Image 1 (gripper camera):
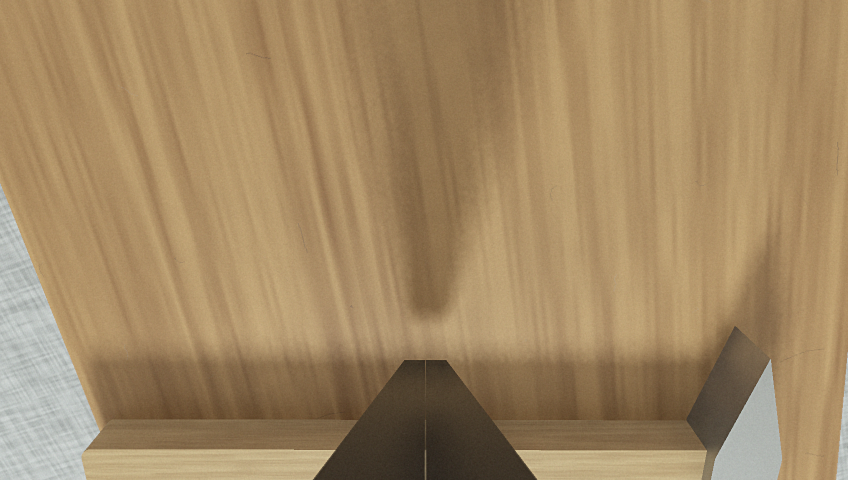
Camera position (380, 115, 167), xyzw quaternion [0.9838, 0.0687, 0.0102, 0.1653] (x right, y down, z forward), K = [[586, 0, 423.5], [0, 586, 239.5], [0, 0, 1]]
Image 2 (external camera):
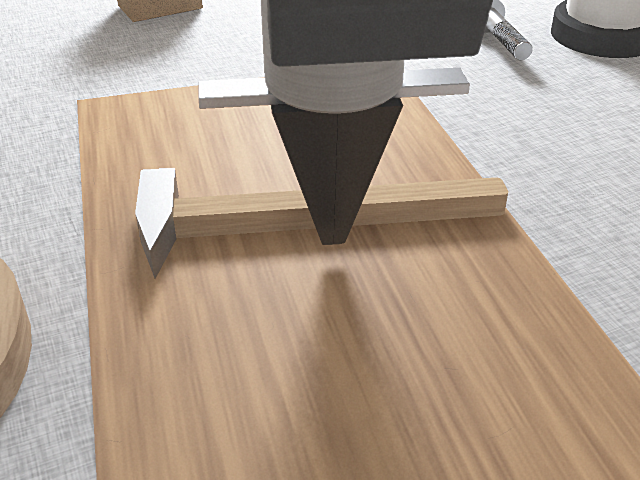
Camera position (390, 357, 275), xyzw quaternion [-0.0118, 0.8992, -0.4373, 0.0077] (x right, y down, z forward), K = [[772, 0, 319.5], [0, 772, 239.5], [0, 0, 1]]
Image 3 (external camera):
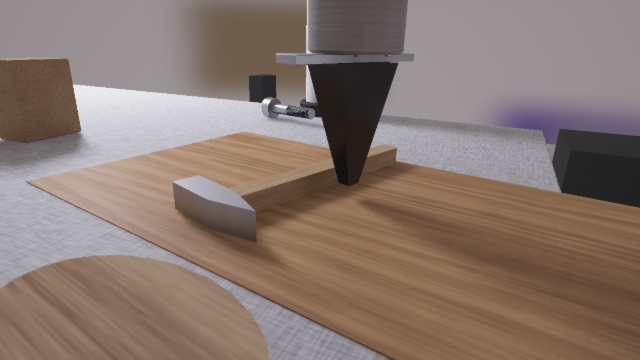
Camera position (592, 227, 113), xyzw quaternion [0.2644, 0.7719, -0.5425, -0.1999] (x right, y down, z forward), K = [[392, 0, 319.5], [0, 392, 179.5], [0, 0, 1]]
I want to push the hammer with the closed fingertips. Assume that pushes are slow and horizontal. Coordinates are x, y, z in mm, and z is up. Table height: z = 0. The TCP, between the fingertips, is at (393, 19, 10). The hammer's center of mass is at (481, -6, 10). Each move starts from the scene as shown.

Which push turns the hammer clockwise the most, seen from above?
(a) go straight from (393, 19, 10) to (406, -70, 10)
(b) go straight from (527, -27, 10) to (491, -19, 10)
(b)

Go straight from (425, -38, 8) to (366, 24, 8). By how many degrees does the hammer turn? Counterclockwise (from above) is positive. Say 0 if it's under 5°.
-26

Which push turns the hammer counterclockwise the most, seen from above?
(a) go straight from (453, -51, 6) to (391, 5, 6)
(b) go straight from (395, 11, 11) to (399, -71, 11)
(b)

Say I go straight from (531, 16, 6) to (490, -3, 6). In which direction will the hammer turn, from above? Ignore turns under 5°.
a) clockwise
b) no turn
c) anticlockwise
b

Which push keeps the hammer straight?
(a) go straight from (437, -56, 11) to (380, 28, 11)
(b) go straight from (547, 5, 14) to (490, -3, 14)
(b)
